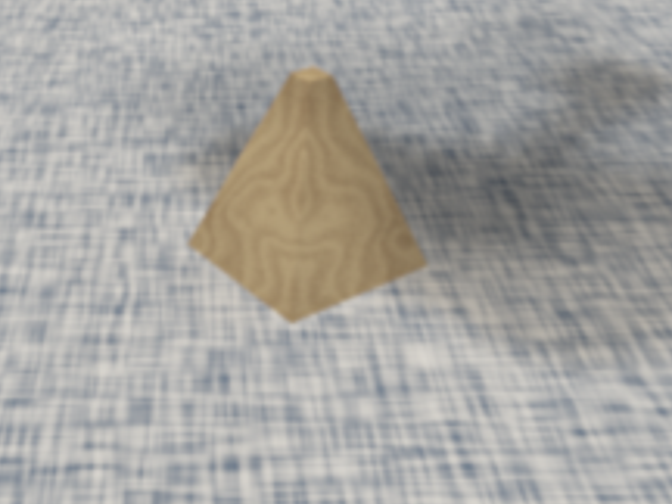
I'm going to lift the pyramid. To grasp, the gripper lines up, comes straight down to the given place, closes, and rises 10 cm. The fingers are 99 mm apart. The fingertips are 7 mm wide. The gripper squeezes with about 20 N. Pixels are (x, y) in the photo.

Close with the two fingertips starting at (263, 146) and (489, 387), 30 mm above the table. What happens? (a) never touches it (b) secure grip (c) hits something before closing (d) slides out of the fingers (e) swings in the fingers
c
